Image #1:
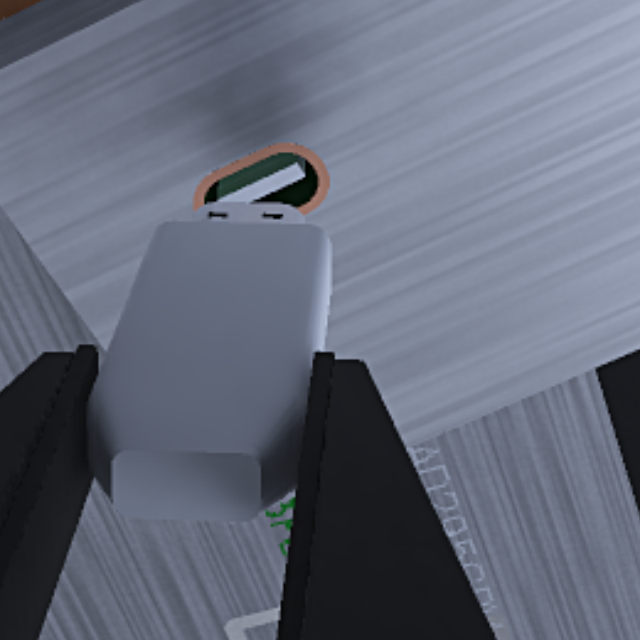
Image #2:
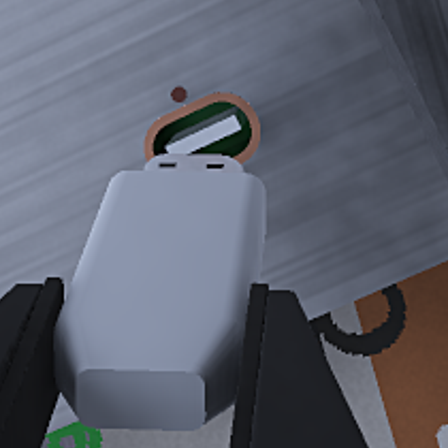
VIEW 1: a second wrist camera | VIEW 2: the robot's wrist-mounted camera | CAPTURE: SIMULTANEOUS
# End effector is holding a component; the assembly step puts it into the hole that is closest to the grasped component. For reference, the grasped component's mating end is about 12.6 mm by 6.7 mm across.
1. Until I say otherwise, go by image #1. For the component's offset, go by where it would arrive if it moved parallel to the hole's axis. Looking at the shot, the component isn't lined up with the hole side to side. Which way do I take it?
Right
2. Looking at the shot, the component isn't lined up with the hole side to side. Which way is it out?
Left
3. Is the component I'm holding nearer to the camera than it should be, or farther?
It's nearer than it should be.
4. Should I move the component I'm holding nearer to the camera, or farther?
I should move it farther.
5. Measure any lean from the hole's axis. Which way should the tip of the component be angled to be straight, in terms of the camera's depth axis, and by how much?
Toward the camera, 8°
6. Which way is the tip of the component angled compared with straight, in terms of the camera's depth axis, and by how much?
Away from the camera, 8°
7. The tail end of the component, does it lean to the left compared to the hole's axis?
Yes
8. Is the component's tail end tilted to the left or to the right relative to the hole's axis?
Left
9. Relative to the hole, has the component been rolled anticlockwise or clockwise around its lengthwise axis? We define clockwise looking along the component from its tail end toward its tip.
Clockwise
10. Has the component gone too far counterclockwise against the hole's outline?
No
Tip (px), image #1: [249, 231]
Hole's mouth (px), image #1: [261, 192]
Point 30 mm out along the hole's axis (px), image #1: [254, 377]
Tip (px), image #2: [194, 179]
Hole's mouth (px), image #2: [202, 139]
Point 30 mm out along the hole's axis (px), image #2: [148, 219]
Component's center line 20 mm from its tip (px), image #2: [173, 266]
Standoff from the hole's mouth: 10.0 mm
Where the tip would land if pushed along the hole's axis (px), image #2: [209, 155]
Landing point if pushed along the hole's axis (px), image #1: [251, 177]
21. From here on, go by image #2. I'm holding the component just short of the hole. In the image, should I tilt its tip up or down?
Down
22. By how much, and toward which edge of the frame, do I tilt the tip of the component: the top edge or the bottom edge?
9° toward the bottom edge
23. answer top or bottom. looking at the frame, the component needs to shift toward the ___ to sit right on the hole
top
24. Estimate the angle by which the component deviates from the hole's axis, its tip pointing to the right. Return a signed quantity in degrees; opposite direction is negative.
-5
